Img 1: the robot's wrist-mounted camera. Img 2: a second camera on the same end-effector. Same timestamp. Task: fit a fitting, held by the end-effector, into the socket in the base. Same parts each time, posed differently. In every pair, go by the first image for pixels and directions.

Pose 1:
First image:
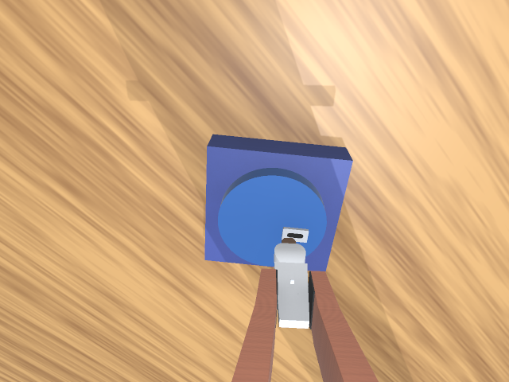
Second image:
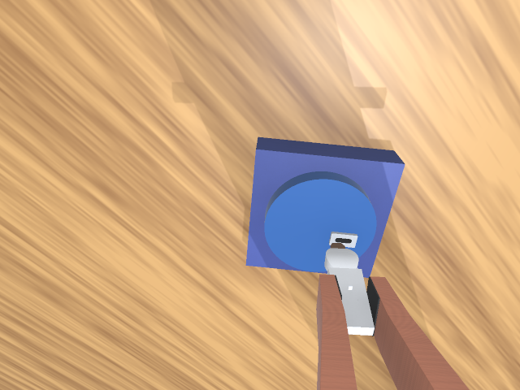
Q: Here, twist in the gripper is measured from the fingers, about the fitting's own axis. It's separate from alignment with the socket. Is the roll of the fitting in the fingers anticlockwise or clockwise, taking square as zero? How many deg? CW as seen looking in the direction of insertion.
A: 0 degrees
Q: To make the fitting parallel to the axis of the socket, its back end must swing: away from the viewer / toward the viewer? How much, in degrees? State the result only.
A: 0 degrees
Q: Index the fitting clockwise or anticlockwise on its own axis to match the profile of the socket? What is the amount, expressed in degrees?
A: clockwise, 4 degrees
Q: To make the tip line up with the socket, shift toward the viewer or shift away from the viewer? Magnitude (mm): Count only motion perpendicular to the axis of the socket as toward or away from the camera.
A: 0 mm
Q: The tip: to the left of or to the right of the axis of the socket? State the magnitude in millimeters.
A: left, 4 mm
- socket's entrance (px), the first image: (295, 235)
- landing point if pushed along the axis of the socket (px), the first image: (288, 236)
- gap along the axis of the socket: 2 mm

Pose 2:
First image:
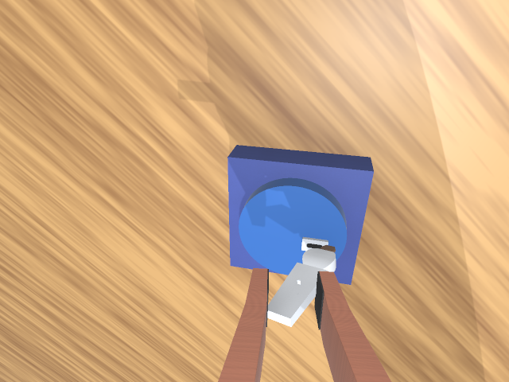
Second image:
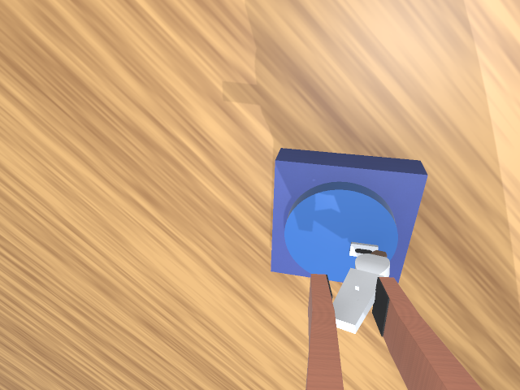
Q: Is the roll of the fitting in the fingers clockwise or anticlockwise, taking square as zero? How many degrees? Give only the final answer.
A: anticlockwise, 9 degrees
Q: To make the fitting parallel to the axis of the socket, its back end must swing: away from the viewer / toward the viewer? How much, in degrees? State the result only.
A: away, 2 degrees
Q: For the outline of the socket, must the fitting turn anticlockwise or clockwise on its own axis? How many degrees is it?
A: clockwise, 9 degrees
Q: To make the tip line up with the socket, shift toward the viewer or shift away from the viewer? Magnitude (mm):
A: away, 3 mm
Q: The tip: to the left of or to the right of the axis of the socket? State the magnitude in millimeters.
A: right, 10 mm
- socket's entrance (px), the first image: (314, 246)
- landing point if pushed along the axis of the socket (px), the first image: (330, 243)
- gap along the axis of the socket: 3 mm
